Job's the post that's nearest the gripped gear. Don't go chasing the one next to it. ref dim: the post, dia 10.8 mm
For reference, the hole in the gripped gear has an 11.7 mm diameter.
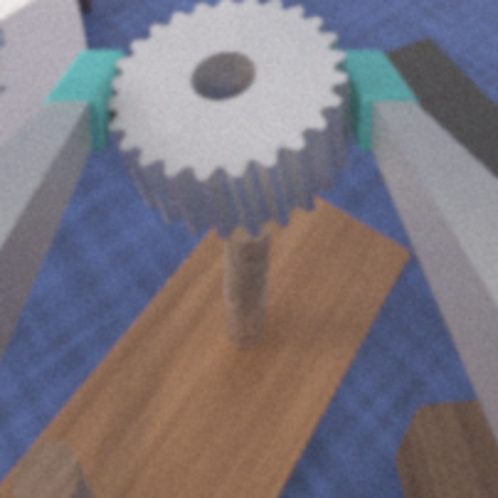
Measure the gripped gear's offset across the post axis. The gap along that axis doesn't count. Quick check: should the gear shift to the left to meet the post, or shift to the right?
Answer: It should shift to the right.
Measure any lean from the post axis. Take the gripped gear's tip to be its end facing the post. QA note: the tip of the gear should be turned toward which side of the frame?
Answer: Left
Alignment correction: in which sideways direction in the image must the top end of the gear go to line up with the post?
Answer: Right
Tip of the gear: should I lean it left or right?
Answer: Left.
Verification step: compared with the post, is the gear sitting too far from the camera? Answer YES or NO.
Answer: NO
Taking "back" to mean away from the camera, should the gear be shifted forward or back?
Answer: back
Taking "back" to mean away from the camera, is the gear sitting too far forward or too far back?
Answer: too far forward
